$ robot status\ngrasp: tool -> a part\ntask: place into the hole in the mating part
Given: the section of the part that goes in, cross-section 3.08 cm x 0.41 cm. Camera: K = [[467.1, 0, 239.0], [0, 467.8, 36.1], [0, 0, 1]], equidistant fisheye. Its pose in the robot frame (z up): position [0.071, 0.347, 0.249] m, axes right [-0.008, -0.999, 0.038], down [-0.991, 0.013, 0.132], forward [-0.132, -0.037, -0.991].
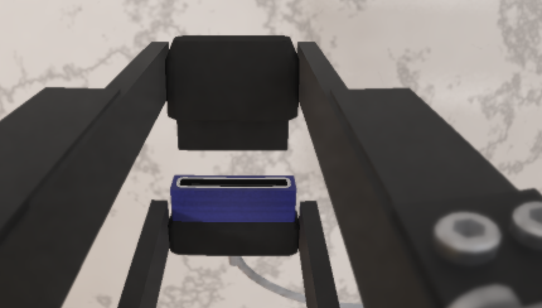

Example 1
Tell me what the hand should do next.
It's lined up and straight, so slide it straight in.

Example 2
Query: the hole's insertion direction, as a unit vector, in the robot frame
[-1.00, 0.00, -0.05]

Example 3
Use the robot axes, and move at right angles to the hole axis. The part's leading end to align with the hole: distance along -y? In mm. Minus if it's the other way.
0

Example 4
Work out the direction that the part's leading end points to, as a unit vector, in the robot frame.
[-1.00, 0.00, -0.05]

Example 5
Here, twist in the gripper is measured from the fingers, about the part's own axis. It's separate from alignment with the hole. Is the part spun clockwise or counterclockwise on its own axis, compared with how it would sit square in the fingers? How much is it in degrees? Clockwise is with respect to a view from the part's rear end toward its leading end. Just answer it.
0°
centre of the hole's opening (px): x=233, y=183
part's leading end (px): x=232, y=148
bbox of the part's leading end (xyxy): [177, 144, 288, 151]
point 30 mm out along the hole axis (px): x=232, y=84
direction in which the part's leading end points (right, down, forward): [0.01, 0.98, 0.19]
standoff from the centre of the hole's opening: 11 mm
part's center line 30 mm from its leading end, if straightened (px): x=231, y=44
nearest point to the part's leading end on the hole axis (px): x=233, y=148
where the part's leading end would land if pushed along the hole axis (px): x=233, y=183
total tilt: 0°
